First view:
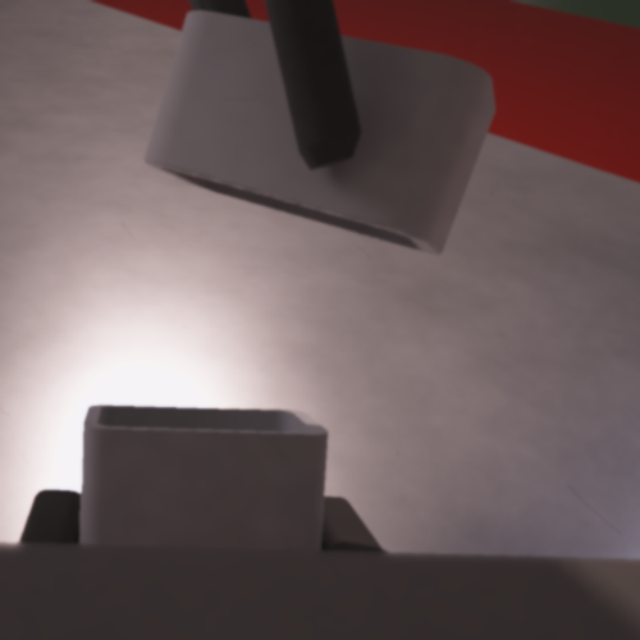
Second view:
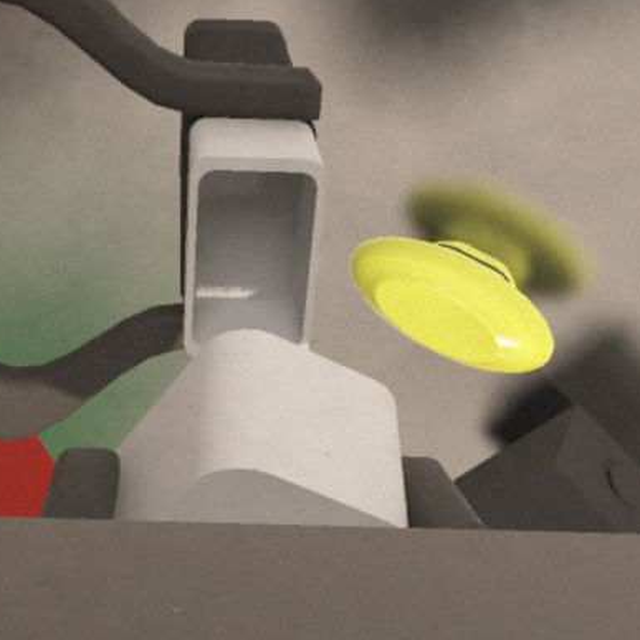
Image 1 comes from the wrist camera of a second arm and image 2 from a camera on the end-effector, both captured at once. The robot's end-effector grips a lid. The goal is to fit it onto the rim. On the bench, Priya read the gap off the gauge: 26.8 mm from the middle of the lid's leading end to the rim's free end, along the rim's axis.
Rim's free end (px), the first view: (201, 417)
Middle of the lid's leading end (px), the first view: (291, 209)
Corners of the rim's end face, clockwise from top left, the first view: (89, 403), (302, 409), (333, 435), (81, 427)
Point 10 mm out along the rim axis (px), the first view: (204, 341)
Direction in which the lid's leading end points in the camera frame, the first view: [-0.29, 0.94, 0.18]
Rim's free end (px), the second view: (252, 264)
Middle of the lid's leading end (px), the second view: (237, 445)
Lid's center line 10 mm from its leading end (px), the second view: (233, 520)
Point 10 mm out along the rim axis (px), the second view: (257, 300)
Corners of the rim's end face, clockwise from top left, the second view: (190, 155), (328, 159), (307, 362), (183, 358)
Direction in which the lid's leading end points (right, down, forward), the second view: [0.08, -0.67, 0.74]
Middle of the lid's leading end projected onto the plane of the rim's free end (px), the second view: (227, 327)
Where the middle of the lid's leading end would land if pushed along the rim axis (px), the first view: (279, 424)
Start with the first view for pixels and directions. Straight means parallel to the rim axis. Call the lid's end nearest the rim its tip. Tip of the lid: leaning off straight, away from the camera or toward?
Away
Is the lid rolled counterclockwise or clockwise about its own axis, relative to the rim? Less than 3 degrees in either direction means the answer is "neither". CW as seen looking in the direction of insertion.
Clockwise
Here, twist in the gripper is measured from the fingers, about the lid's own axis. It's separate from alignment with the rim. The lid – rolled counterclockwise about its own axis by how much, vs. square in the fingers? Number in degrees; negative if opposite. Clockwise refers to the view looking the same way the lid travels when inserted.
-27
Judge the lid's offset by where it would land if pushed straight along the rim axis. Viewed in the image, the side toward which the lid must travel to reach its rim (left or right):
Left
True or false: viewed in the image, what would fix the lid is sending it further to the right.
False
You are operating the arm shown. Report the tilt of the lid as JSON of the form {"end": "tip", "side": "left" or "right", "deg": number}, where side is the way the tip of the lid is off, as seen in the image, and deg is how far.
{"end": "tip", "side": "left", "deg": 16}
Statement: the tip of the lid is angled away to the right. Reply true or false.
false
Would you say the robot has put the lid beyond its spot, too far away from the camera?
No
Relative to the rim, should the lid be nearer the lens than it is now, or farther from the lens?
Farther
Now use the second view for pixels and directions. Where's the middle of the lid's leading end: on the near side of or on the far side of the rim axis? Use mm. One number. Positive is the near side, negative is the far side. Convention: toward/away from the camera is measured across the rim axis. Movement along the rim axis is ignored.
-9.2
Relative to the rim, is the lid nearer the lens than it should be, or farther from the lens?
Farther
